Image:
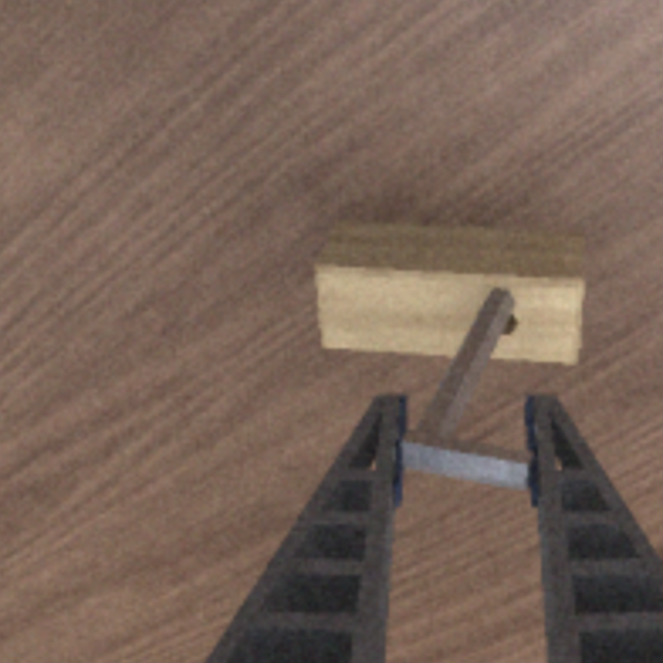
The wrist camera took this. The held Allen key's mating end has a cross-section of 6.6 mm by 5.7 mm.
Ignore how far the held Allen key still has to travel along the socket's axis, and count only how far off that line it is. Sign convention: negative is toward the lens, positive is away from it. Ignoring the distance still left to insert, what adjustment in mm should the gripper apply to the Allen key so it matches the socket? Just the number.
6.2

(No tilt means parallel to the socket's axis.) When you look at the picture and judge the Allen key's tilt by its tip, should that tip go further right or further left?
The tip should go further left.

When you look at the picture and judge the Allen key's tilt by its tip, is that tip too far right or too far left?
The tip is too far right.

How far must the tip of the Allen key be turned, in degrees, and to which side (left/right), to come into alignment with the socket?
10 degrees, left
